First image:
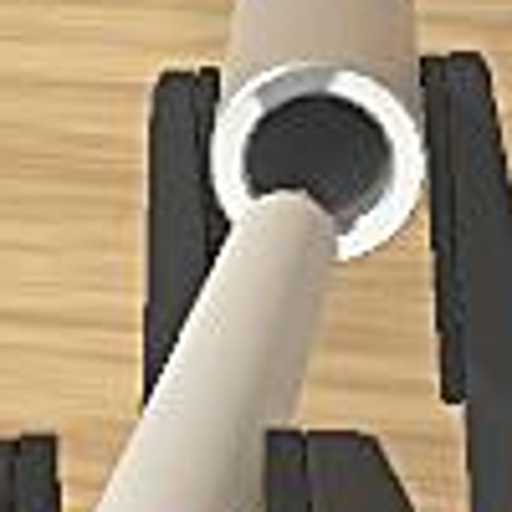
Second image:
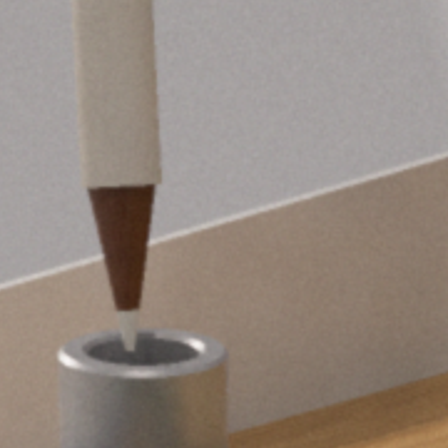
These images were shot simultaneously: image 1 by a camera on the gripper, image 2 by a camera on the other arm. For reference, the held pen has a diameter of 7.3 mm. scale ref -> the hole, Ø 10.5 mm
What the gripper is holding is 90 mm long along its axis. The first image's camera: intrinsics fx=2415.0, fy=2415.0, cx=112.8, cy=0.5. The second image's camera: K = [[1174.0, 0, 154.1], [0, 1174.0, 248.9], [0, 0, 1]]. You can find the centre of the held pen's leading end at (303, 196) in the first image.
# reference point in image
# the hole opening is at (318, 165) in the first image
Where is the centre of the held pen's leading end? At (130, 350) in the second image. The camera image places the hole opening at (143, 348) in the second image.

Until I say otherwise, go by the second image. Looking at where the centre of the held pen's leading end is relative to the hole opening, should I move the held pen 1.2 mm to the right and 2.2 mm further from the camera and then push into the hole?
No. Tilt the held pen's tail end 3° to the right and 8° nearer to the camera, pivoting on its leading end. Then make that move, and guide it straight in.
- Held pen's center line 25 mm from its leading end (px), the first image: (270, 284)
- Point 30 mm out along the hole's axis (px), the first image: (311, 334)
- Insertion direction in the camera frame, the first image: [0.10, -0.27, 0.96]
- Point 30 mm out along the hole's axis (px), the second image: (143, 16)
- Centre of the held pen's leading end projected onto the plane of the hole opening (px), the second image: (130, 354)
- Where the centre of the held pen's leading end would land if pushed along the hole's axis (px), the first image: (303, 195)

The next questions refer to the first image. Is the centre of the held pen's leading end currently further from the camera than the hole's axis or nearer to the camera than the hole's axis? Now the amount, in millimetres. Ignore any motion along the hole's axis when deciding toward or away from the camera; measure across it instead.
2.3 mm further

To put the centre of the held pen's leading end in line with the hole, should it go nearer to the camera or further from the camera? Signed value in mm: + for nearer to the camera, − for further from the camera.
+2.3
